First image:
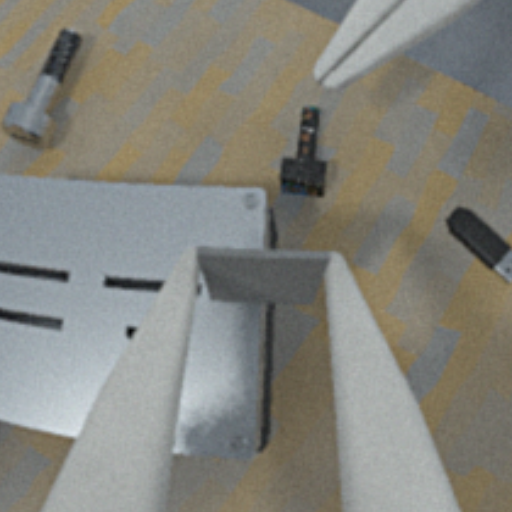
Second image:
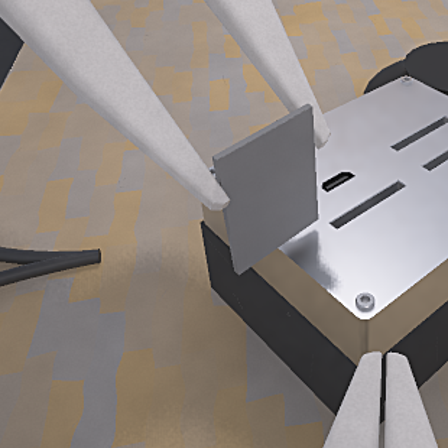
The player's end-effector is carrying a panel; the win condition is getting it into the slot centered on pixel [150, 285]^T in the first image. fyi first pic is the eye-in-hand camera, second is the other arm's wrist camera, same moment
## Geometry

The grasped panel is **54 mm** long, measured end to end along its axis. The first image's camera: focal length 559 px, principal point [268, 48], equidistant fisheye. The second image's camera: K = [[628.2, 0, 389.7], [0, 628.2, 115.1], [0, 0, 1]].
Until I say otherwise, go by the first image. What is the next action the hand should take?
Tilt the panel's rear end 5 deg left and 5 deg down in the image, pivoting on its tip. Shift the panel 40.7 mm left and 5.1 mm up in the image. Then push it straight in.
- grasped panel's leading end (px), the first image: [261, 300]
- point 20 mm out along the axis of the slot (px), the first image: [135, 274]
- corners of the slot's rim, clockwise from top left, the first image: [104, 275], [201, 283], [200, 294], [103, 286]
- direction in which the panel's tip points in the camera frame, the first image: [-0.02, 0.63, 0.77]
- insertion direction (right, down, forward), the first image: [0.07, 0.56, 0.82]
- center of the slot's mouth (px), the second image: [369, 203]
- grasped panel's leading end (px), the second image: [278, 244]
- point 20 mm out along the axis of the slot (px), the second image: [370, 162]
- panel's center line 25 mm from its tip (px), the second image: [272, 196]
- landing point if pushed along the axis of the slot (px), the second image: [278, 250]
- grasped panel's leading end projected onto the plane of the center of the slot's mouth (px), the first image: [262, 301]
